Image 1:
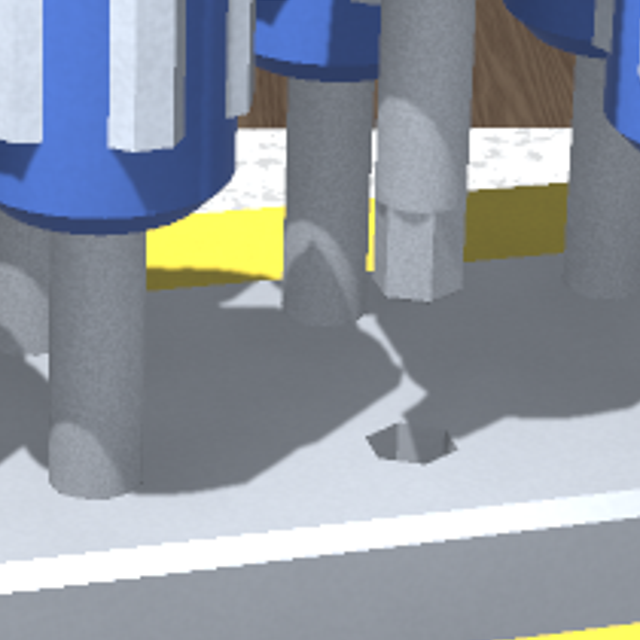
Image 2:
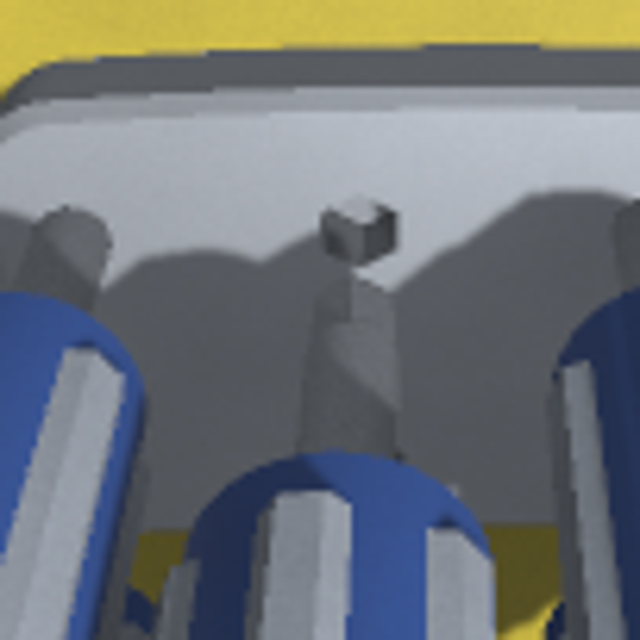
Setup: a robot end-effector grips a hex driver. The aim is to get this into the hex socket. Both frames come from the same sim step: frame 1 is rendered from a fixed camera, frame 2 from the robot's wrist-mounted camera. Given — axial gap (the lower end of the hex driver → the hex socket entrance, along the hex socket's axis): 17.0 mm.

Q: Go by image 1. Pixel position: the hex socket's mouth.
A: [411, 443]

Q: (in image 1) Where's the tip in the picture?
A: [417, 288]

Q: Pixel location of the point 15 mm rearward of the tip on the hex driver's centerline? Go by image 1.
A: [422, 147]

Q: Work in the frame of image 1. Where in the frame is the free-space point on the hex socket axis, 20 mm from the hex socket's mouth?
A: [419, 260]

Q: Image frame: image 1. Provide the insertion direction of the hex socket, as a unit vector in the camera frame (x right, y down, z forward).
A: [-0.07, 0.93, 0.36]

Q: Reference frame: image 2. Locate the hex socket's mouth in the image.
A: [359, 231]

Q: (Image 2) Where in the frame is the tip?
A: [355, 309]

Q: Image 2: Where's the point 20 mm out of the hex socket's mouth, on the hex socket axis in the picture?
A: [352, 323]

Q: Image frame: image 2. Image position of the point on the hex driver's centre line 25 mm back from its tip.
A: [345, 448]

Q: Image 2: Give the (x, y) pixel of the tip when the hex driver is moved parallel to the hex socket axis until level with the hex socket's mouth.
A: [361, 232]

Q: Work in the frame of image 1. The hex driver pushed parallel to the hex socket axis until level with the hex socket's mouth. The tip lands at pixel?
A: [410, 443]

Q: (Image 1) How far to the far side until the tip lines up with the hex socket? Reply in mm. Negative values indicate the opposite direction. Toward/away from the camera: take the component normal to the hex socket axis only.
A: 0.0

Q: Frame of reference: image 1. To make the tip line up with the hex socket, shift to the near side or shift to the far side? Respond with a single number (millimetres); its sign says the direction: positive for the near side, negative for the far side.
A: 0.0

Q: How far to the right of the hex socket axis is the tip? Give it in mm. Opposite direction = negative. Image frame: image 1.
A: -0.1

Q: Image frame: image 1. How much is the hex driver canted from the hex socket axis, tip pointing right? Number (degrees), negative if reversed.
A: 0
